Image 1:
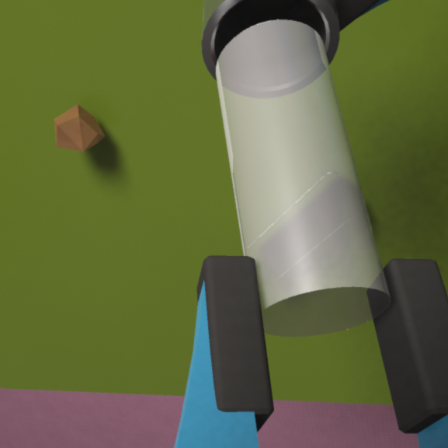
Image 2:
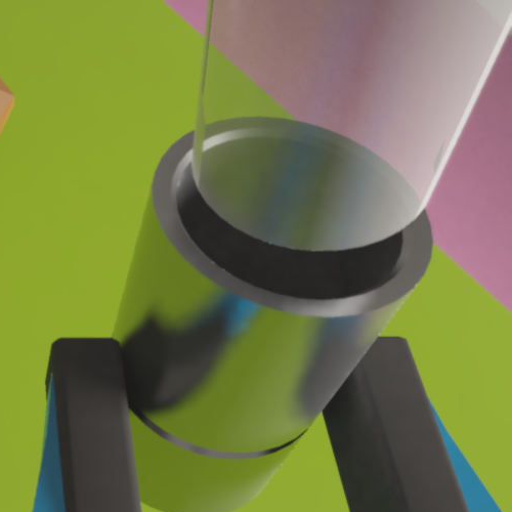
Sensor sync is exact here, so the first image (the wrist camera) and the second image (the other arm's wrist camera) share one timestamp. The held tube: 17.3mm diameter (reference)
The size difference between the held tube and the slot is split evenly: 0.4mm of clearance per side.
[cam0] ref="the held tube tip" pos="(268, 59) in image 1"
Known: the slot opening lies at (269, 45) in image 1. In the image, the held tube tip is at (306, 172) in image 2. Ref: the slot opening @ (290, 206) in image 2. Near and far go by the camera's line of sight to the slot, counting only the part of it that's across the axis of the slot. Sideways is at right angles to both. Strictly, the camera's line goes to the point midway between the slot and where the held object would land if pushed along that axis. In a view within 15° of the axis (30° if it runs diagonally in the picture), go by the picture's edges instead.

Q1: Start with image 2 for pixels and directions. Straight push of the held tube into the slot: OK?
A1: No. Tilt the held tube's rear end 8° right and 6° farther from the camera, pivoting on its tip. Then slide it straight in.
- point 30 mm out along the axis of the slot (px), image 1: (275, 190)
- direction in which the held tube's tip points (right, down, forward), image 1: [-0.08, -0.91, 0.42]
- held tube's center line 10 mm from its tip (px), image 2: (338, 56)
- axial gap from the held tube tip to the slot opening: 3.3 mm
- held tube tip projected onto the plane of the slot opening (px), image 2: (291, 204)
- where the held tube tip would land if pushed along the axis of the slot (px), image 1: (267, 46)
